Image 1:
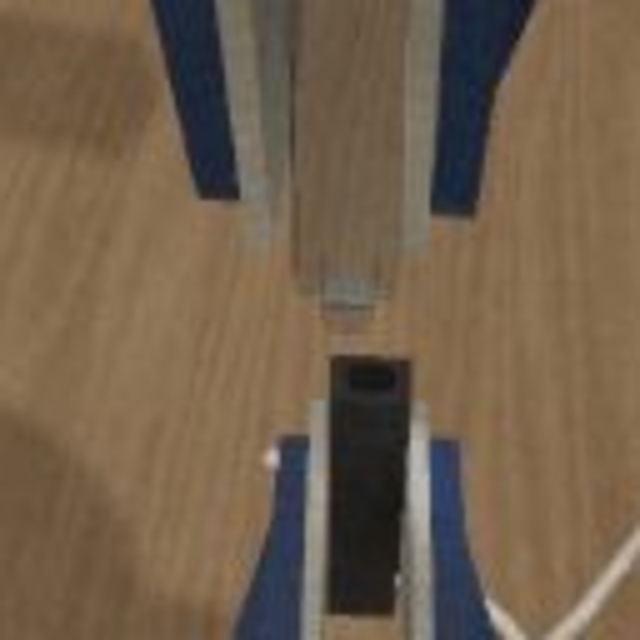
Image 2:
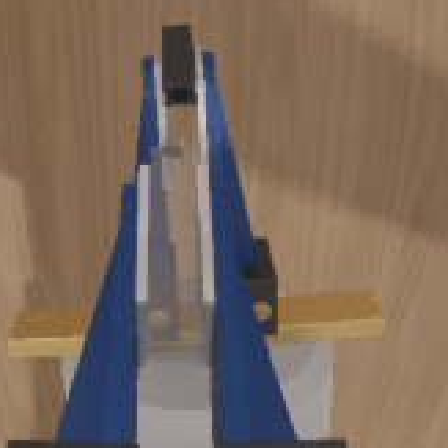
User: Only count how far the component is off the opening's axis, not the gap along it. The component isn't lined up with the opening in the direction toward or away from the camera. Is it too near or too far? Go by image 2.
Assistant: Too far
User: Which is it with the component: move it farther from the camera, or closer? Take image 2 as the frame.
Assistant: Move it closer to the camera, 5.0 mm.
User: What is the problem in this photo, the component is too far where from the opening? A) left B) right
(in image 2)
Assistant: A
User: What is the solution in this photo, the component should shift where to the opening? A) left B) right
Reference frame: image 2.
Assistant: B
